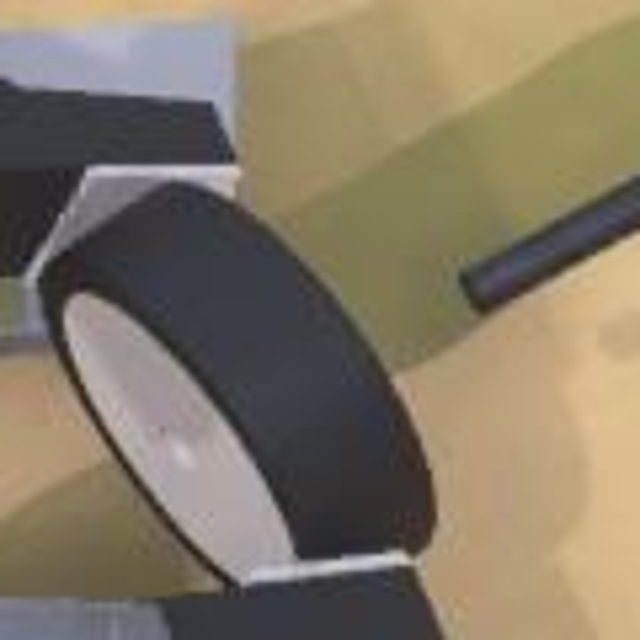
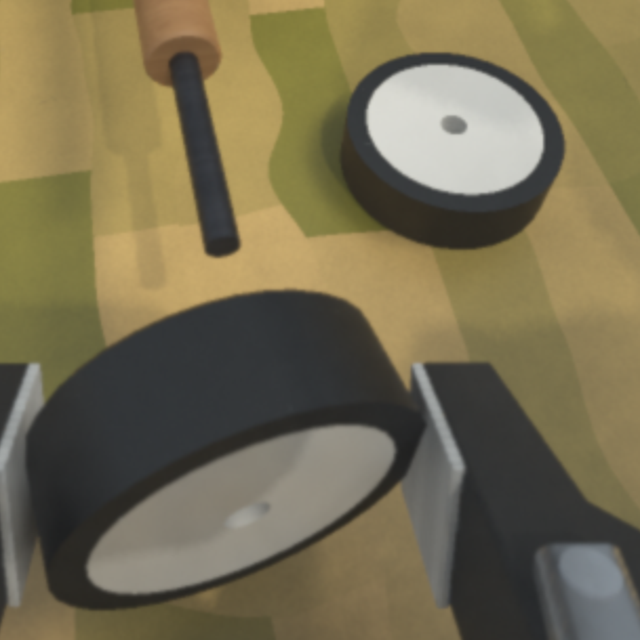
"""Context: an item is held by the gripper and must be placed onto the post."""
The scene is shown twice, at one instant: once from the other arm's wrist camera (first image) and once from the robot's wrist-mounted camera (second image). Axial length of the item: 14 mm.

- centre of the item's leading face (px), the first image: (292, 365)
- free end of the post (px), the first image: (471, 294)
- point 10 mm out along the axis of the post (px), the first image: (383, 342)
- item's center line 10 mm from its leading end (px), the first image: (213, 423)
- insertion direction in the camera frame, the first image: [0.85, -0.45, 0.27]
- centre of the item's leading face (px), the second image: (204, 399)
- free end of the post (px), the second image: (222, 247)
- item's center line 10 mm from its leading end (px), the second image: (233, 477)
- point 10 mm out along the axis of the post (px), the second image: (237, 315)
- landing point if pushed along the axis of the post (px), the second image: (183, 275)
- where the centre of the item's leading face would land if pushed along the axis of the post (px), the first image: (443, 283)

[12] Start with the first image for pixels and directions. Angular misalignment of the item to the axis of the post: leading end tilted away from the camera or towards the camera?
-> away

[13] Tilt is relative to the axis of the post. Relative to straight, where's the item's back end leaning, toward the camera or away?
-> It's leaning toward the camera.

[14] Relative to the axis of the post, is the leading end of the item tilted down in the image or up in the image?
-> up

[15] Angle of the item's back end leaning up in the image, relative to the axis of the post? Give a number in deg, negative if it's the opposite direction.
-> -7.4

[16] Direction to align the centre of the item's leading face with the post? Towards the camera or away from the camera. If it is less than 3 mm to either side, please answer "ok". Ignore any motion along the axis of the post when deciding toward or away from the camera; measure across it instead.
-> towards
